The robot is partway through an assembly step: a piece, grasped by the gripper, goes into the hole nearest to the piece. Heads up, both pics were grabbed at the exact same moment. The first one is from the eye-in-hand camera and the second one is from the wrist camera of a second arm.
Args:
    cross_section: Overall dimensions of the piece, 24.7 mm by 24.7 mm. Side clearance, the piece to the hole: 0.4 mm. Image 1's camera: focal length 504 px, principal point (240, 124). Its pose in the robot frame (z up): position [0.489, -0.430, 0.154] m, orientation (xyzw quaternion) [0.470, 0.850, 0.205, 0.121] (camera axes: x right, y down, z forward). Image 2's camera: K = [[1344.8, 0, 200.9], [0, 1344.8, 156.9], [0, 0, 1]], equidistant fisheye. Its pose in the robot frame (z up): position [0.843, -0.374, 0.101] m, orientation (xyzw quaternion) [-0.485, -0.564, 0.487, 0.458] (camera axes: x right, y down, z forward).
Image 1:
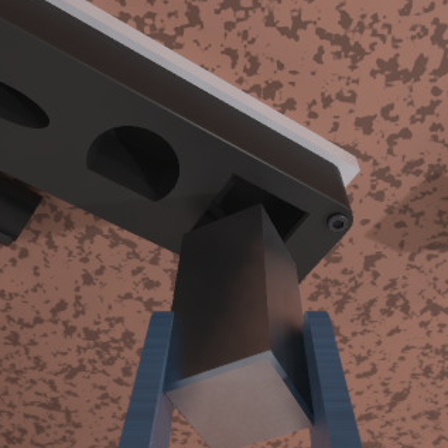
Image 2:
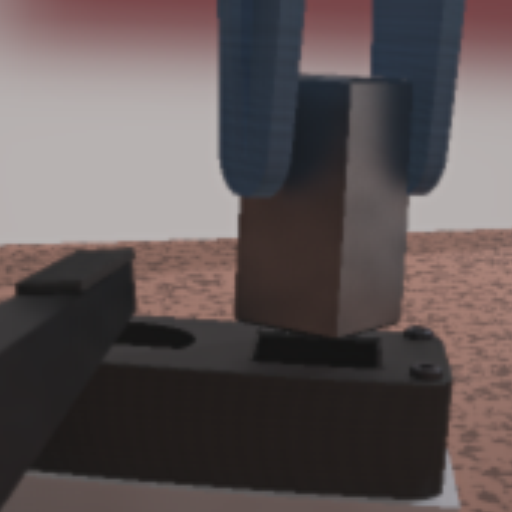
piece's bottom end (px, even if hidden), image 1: (240, 247)
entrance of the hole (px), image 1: (247, 224)
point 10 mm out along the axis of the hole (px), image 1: (247, 247)
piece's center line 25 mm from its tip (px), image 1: (240, 313)
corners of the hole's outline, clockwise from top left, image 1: (233, 176), (306, 214), (259, 268), (190, 234)
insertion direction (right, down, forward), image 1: [0.01, -0.46, 0.89]
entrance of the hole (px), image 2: (316, 349)
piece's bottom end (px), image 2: (318, 323)
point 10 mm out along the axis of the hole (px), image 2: (319, 302)
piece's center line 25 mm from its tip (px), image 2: (325, 201)
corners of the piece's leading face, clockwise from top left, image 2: (239, 322), (303, 307), (394, 324), (334, 340)
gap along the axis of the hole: 6.4 mm
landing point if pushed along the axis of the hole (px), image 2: (316, 353)
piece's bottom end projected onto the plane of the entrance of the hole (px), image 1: (240, 233)
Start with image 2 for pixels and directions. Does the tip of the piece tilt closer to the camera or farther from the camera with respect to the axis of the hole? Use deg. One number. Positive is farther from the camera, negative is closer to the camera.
-1
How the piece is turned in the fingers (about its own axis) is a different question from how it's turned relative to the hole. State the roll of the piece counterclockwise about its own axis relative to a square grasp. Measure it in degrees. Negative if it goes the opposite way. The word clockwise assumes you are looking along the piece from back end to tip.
26
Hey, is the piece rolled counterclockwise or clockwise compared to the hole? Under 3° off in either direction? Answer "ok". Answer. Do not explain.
clockwise
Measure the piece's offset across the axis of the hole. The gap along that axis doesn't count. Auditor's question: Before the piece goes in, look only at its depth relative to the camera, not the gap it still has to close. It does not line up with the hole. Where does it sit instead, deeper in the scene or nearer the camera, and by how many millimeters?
Nearer the camera, 3.8 mm
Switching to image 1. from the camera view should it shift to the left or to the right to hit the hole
to the right
